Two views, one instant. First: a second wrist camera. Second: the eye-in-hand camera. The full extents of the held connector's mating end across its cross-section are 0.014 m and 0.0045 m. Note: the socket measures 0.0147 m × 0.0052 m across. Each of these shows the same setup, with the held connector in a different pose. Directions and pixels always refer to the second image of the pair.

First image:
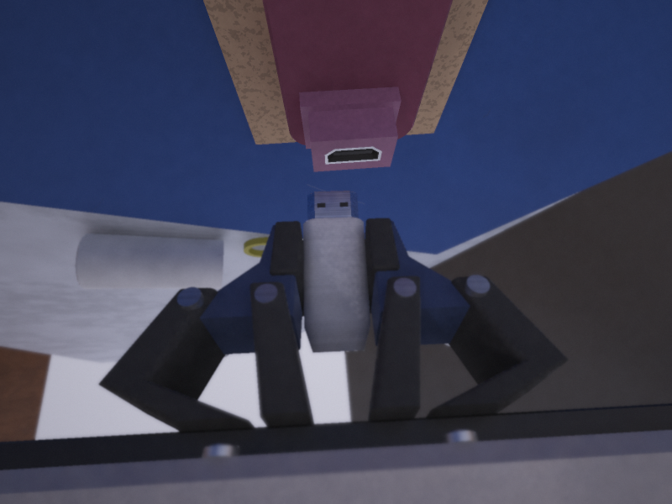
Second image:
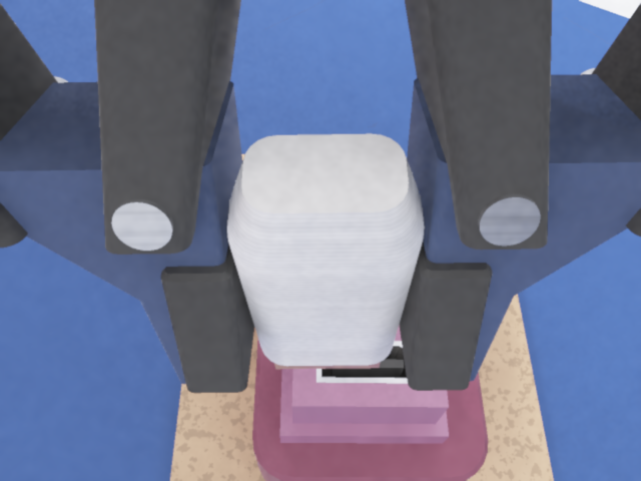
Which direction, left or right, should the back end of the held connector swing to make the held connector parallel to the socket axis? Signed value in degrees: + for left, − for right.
-2
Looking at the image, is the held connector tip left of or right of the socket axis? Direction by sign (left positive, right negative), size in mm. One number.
6.2
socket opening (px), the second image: x=368, y=361
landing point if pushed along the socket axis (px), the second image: x=324, y=377

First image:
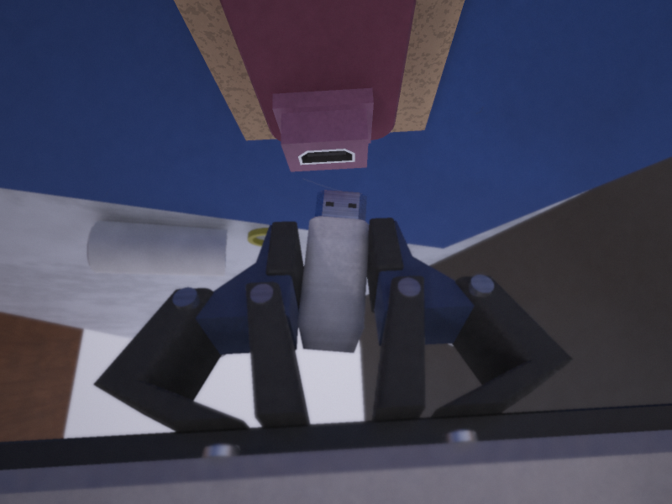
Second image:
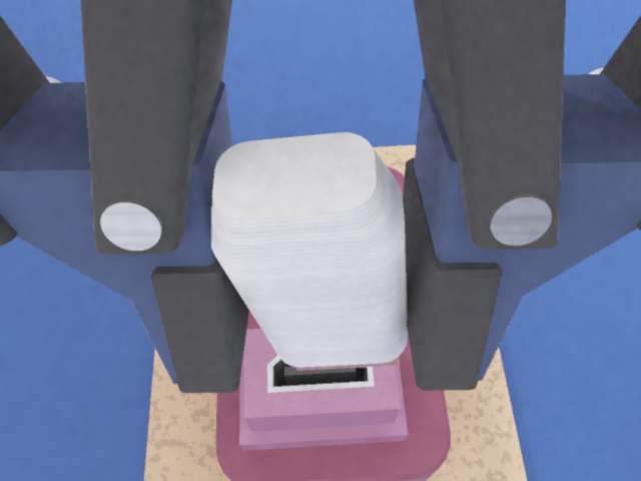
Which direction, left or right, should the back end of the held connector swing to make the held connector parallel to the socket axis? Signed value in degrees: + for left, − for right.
-7
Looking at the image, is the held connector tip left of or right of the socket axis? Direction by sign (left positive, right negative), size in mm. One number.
-4.0
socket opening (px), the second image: x=319, y=367
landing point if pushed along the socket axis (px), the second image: x=345, y=376
